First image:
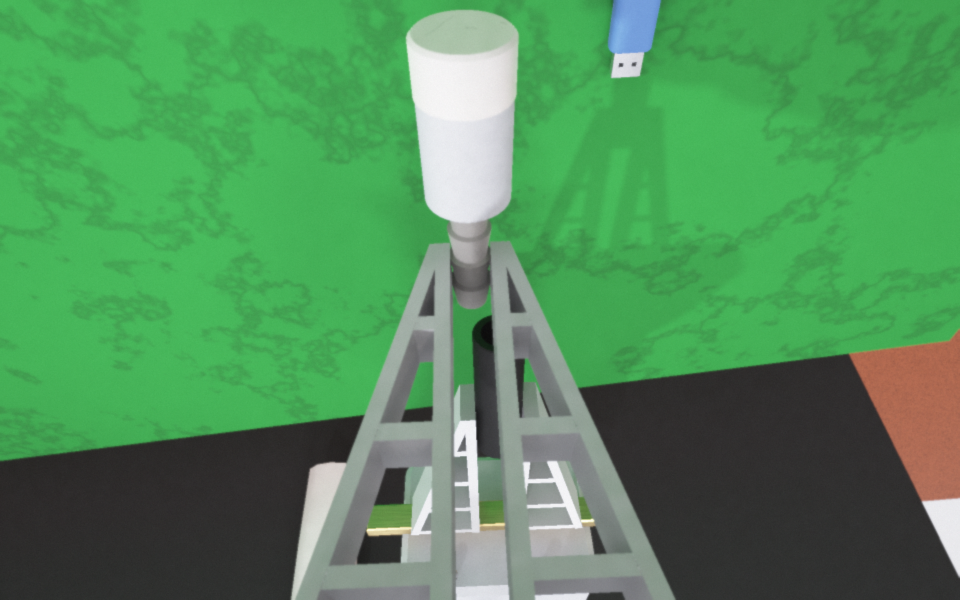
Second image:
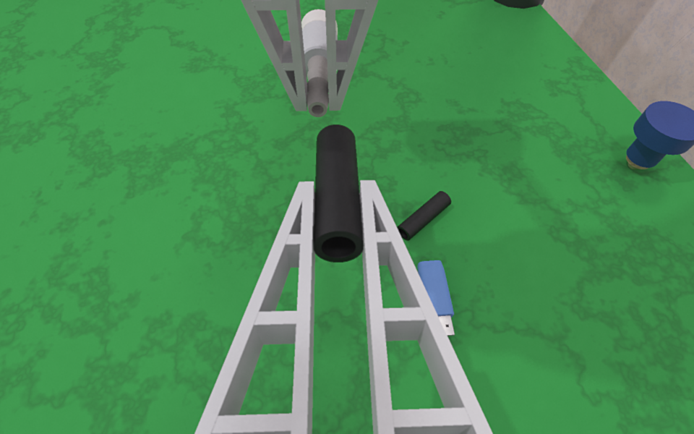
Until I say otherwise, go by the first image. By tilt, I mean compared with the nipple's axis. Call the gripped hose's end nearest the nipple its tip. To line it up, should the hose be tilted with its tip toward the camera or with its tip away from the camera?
Tilt it 6° with its tip toward the camera.
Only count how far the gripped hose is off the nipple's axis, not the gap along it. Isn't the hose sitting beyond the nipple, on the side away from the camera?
Yes
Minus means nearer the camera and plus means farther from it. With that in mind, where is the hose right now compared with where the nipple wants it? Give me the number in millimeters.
+1.5 mm
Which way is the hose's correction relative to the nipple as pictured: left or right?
Left
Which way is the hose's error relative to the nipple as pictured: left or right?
Right
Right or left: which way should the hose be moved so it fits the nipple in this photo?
left
